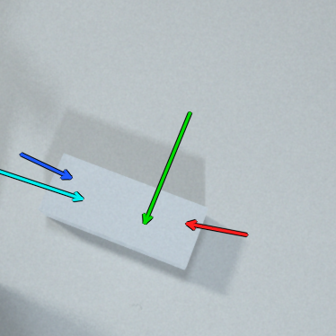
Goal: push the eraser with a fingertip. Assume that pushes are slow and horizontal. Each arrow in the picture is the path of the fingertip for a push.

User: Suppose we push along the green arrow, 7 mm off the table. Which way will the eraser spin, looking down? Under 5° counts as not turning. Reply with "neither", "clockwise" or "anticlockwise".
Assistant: clockwise

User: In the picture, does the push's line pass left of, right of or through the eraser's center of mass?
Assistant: Right of it

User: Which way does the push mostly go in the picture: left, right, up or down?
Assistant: down
